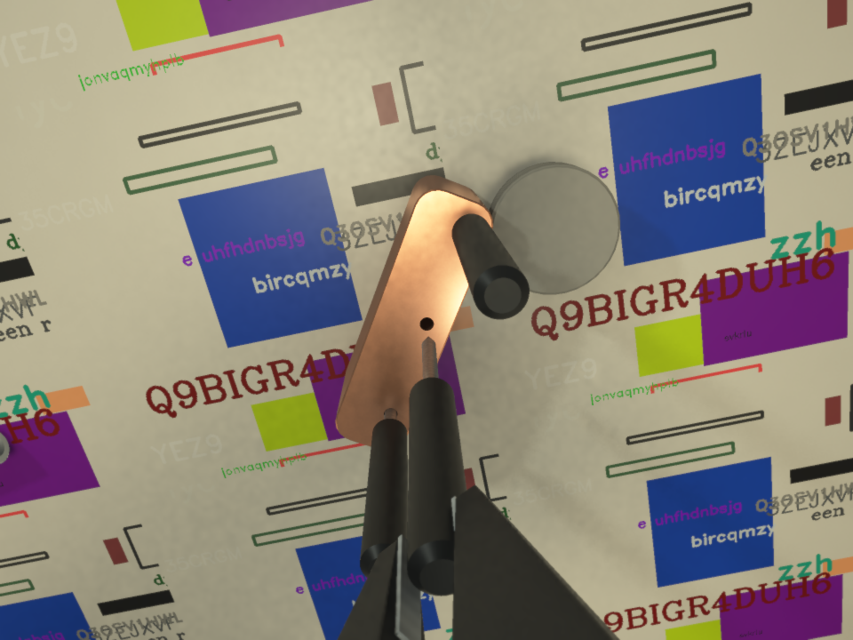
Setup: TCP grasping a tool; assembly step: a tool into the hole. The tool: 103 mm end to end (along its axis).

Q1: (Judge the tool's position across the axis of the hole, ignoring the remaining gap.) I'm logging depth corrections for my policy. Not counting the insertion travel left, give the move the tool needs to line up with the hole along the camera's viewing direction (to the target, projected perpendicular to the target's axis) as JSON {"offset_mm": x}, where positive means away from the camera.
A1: {"offset_mm": -1}
